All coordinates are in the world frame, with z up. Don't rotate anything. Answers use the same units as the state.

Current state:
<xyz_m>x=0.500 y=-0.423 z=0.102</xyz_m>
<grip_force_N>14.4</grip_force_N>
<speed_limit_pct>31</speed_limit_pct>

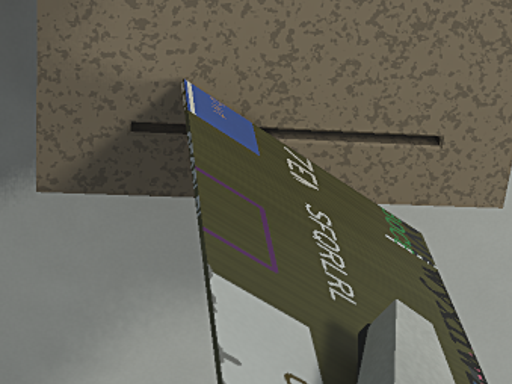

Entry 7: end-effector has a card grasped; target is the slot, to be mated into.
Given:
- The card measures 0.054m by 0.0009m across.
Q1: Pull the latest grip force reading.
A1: 14.4 N
